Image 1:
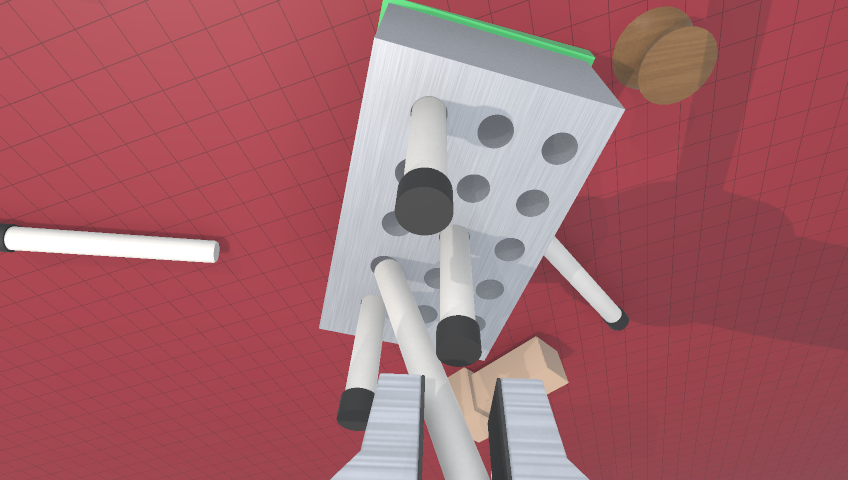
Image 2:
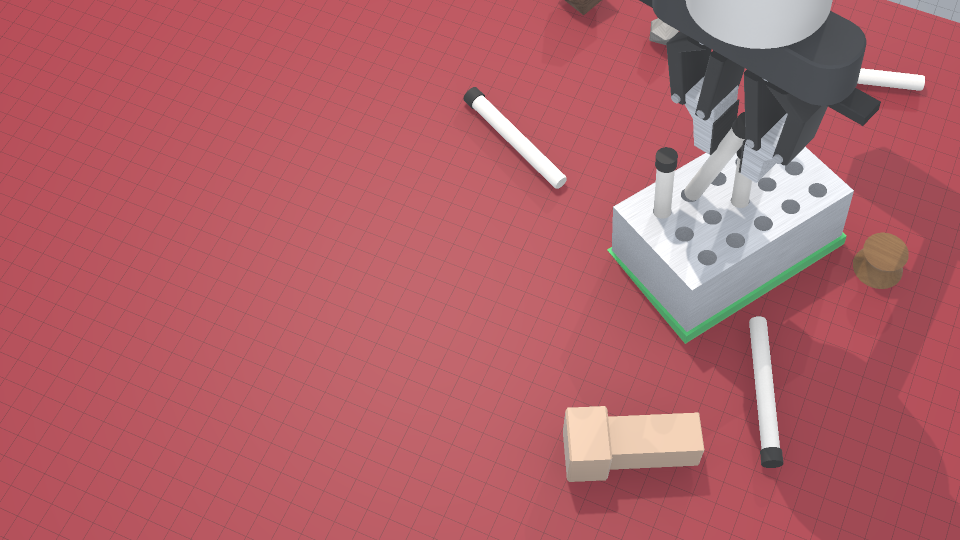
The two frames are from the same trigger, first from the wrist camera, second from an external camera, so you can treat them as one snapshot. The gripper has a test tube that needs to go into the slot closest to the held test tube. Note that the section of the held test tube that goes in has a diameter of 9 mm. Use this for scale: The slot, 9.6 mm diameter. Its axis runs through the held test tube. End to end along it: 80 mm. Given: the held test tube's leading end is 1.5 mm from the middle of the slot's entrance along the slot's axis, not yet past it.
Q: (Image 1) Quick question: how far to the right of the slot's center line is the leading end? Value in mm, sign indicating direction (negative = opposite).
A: 0.7

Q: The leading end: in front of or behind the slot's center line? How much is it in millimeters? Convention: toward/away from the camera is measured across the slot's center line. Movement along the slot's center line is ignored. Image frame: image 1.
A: in front, 0.6 mm

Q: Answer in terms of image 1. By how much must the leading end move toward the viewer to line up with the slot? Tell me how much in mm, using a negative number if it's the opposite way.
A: -0.6

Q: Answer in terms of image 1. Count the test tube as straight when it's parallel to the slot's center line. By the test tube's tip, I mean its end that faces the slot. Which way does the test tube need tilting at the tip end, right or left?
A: Right

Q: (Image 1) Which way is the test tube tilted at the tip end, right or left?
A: Left
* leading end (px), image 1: [386, 268]
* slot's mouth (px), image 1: [384, 266]
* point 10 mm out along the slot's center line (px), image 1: [381, 288]
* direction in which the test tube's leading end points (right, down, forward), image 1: [-0.31, -0.60, 0.74]
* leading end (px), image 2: [692, 193]
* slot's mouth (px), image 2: [690, 194]
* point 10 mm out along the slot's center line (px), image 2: [691, 182]
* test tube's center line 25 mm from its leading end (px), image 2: [708, 172]
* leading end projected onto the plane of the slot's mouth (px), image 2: [691, 195]
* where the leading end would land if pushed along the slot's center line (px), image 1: [387, 265]
